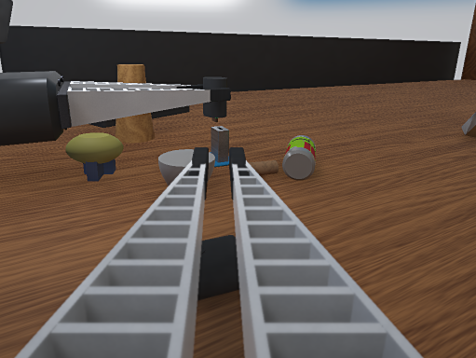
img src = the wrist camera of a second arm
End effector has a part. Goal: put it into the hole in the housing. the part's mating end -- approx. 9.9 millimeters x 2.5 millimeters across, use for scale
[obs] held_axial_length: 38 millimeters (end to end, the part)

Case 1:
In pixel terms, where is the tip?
[214, 121]
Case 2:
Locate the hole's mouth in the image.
[220, 128]
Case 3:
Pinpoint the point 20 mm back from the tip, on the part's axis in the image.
[214, 98]
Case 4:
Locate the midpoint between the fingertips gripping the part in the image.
[221, 91]
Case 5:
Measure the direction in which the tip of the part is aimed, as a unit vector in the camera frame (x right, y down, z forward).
[-0.01, 0.97, 0.26]
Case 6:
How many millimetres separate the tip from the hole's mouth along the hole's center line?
6.7 mm
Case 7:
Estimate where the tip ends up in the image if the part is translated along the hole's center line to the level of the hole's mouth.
[214, 128]
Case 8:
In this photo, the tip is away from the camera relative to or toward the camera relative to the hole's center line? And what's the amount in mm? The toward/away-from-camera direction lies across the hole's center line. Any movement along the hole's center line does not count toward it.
Hard to tell from this view: probably between 13.0 mm toward and 4.0 mm away. I'd look again from closer, or from another side.
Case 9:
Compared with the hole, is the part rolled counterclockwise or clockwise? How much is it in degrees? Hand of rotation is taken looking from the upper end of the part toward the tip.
Can't tell exactly from this view: somewhere between 17° clockwise and 25° counterclockwise. A closer look or another angle would help.
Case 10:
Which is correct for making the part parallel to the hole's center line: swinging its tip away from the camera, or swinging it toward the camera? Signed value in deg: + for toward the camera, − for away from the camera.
0
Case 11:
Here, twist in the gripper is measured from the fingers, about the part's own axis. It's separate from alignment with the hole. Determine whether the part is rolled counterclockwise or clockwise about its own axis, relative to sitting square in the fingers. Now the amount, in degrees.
Can't tell exactly from this view: probably between 32° clockwise and 10° counterclockwise. A closer look or another angle would help.
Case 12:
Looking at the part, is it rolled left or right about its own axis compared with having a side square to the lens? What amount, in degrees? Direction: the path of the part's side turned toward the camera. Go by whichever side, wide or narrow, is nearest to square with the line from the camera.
Unclear from this view: probably between 14° right and 56° right. I'd look again from closer, or from another side.
